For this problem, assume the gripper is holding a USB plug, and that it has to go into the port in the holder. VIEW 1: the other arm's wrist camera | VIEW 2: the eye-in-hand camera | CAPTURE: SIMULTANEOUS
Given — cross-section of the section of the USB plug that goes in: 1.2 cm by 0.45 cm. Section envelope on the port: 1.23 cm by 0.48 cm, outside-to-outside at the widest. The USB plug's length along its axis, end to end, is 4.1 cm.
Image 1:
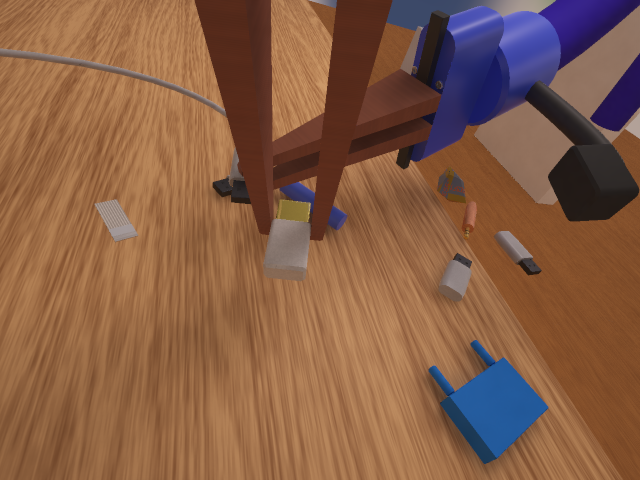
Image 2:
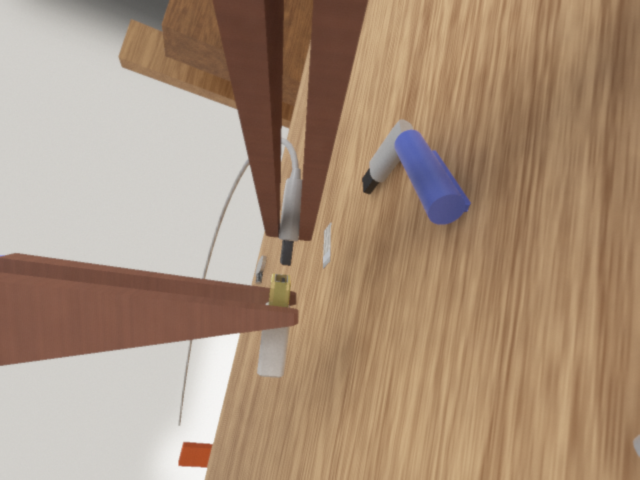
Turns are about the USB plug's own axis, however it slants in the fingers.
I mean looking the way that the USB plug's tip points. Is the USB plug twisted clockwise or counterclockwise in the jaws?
Counterclockwise
